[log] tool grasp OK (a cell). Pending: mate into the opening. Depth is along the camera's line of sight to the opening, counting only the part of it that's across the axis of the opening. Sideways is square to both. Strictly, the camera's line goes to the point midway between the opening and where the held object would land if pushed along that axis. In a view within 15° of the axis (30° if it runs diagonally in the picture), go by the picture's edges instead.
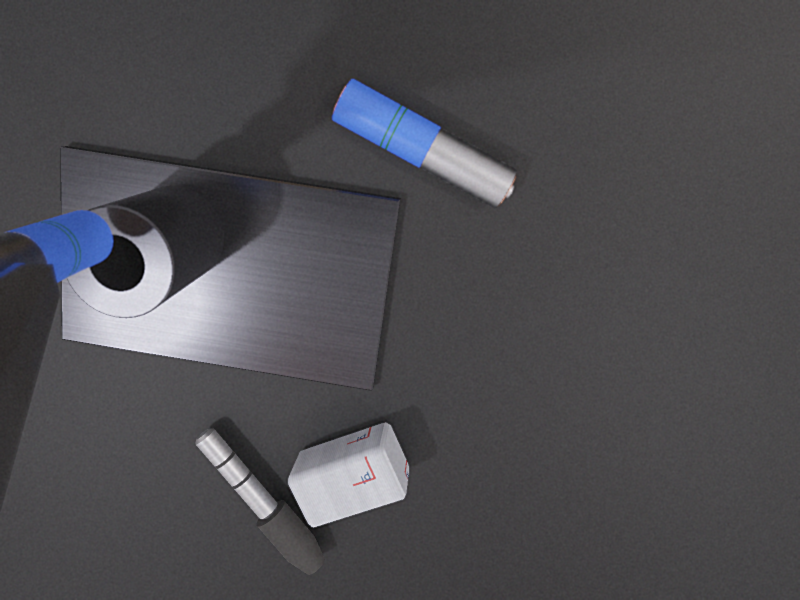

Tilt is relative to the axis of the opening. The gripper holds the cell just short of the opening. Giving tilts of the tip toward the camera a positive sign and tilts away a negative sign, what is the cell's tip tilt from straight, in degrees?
-3°
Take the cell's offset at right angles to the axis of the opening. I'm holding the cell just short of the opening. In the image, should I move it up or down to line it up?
down
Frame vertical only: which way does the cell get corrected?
Toward the bottom
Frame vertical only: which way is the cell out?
Toward the top
